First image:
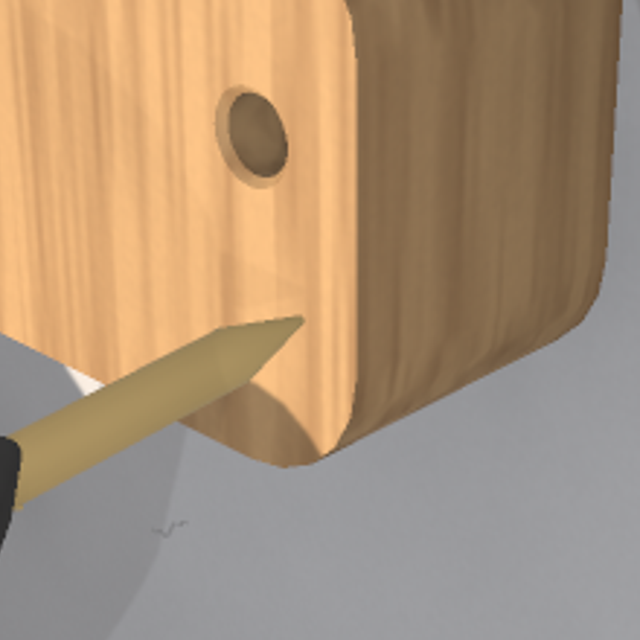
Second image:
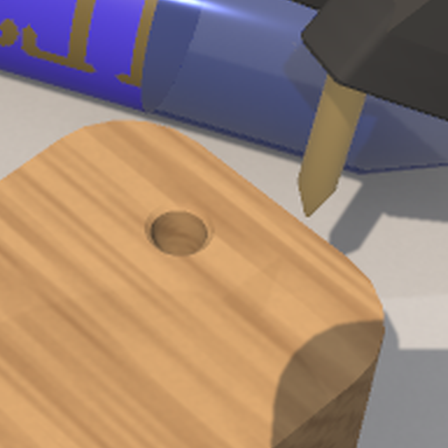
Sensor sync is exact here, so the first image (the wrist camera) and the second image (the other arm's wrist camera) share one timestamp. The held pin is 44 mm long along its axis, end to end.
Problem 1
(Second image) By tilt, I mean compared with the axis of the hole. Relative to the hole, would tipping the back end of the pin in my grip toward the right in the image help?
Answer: No
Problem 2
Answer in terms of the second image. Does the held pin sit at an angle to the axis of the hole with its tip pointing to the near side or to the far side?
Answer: Far side
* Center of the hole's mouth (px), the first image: (250,137)
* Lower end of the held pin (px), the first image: (301,319)
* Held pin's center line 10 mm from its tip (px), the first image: (169,388)
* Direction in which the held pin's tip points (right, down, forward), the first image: [0.66, -0.38, 0.65]
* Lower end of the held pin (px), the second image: (307,215)
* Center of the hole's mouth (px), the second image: (179,228)
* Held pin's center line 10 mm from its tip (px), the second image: (325,154)
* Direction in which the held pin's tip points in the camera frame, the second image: [0.03, 0.52, 0.85]
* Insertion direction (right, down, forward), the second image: [0.07, 0.61, 0.79]
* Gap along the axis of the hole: 3.4 mm
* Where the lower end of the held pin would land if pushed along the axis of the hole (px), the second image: (303,237)
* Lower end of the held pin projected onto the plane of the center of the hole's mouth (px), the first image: (341,302)
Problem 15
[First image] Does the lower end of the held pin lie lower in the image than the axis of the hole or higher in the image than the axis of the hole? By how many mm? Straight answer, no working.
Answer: 11.5 mm lower
